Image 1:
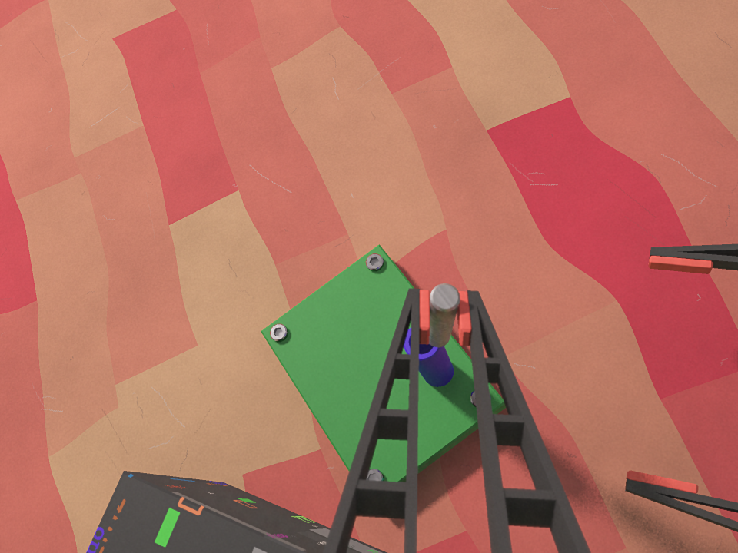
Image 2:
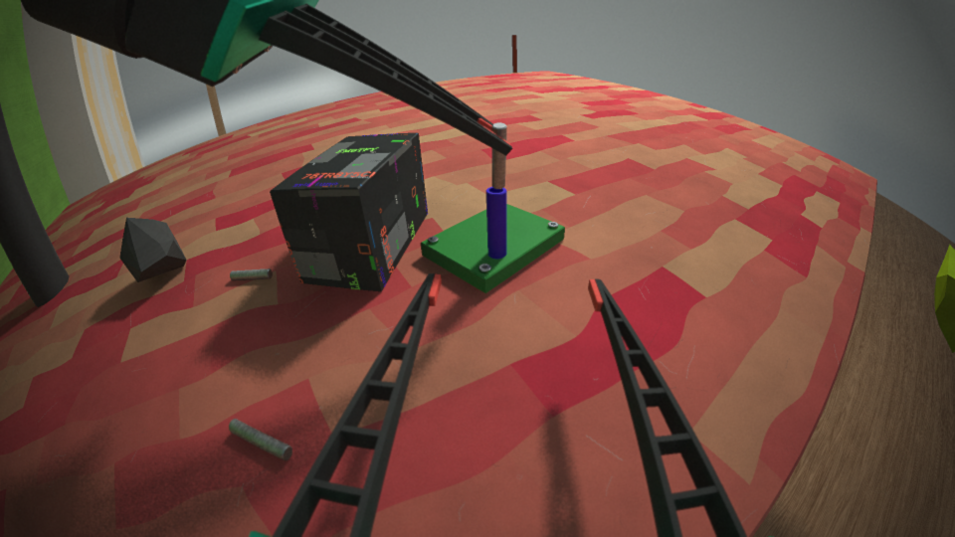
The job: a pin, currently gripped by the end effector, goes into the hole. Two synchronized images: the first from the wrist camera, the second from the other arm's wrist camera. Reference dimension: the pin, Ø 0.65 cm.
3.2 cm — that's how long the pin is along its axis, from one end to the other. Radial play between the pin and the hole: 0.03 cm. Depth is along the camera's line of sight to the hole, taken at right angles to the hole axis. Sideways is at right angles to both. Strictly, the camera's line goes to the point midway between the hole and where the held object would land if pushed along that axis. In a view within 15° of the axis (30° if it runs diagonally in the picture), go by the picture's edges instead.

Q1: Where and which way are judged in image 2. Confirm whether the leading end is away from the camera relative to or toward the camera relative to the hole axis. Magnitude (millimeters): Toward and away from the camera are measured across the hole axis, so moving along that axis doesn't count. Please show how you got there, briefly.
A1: Image 2: leading end at (498, 186), hole at (496, 190)
Image 1: leading end at (437, 335), hole at (421, 341)
Let g be the gap along the axis, d the offset away from image 2's camera, and s the offset to the right in image 2
s ≈ 1.2 mm
In image 2 it looks 2.0 mm out along the axis: 0.91 g + 0.41 d = 2.0
In image 1 it looks 4.4 mm across the axis (right is positive): -0.78 d + 0.63 s = 4.4
Solving: g = 4.3 mm, d = -4.7 mm
=> toward, 4.7 mm
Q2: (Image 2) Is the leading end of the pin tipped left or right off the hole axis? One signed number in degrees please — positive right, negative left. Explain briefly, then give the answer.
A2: Leading end at (498, 186)
30 mm back along its center line: (499, 128)
If it were straight, that would be at (497, 125)
The difference has a component of 2.2 px right
At about 2.28 px/mm, that's 2.2 / 2.28 = 1.0 mm
Its back end leans asin(1.0 / 30) = 2° that way, so its leading end points left
=> -2
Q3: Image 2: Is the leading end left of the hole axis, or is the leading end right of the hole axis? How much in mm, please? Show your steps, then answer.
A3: Leading end at (498, 186), hole at (496, 190)
Gap along the axis ≈ 4.3 mm
Pushed straight in, it lands at (498, 194)
Its miss has a component of 2.4 px right
Scale that way ≈ 2.05 px/mm
Offset = 2.4 / 2.05 = 1.2 mm
=> right, 1.2 mm
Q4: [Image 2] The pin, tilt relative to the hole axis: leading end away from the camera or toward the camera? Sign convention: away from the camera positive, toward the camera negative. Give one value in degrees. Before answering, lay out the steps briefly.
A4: If it were straight, the pin would be seen about 66° from end-on
It's seen about 57° from end-on
Its back end leans 66 - 57 = 9° toward the camera, so its leading end points away from the camera
=> 9
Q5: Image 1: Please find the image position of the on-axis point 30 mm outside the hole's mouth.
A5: (403, 307)
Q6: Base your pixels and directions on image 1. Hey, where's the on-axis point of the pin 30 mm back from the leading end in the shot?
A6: (444, 299)
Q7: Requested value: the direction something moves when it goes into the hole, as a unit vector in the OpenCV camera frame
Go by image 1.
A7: [0.22, 0.35, 0.91]
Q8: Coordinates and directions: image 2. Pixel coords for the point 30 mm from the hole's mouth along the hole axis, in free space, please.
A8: (494, 131)
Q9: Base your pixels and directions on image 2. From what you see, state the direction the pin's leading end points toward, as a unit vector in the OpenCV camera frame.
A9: [0.03, 0.70, 0.71]
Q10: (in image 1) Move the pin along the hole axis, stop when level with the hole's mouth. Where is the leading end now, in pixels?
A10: (439, 340)
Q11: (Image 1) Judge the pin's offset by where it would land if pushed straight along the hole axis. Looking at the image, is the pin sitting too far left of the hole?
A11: No
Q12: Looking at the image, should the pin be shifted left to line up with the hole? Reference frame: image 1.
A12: Yes
